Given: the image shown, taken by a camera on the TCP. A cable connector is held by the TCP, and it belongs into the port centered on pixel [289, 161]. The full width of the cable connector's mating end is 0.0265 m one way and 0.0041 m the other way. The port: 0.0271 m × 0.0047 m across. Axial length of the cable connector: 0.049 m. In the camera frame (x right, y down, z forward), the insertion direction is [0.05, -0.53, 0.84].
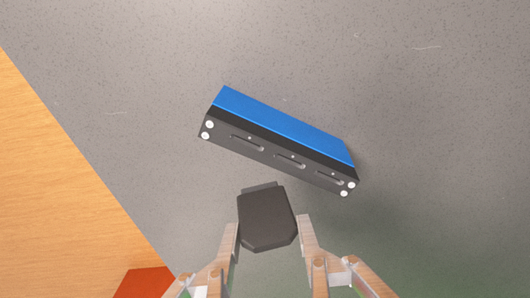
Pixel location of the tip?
[259, 186]
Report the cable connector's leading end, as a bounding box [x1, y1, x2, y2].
[240, 180, 277, 192]
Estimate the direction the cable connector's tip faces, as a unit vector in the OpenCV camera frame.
[-0.17, -0.53, 0.83]
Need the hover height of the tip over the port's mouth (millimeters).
26.3
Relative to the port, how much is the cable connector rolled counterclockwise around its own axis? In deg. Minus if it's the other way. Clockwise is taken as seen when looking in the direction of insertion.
34
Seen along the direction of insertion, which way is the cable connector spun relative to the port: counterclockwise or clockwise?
It's spun counterclockwise.
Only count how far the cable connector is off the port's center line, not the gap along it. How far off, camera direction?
4.6 mm too far from the camera.
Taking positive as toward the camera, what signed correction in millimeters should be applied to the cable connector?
+4.6 mm
